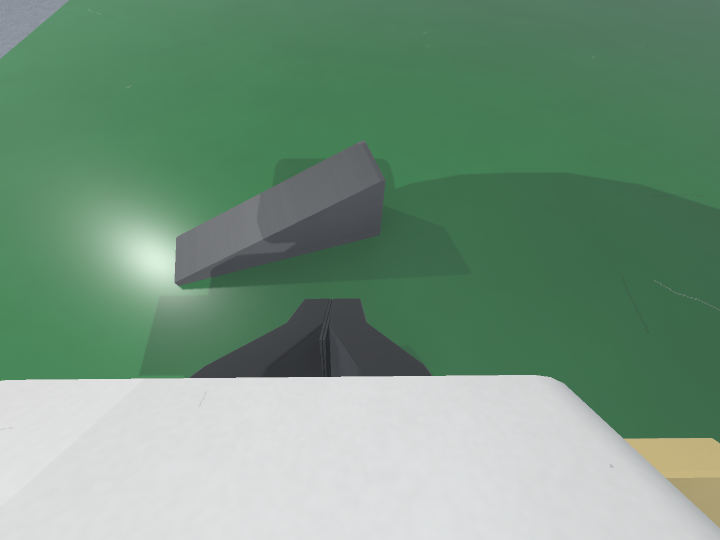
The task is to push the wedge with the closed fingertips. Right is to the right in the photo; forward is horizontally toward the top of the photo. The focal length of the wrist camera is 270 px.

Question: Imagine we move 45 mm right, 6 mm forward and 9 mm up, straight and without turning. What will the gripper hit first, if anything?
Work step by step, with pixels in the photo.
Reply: Path of the gripper's tip: (333, 324) to (456, 300)
Height above the table: 10 mm to 19 mm
Nothing is in the way.
Answer: Nothing

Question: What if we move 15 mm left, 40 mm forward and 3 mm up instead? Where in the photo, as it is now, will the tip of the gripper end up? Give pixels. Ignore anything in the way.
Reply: (303, 235)

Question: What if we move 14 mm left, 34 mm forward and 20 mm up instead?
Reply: (295, 219)

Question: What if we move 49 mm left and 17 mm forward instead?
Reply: (217, 283)

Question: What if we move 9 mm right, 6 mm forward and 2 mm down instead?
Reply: (357, 311)
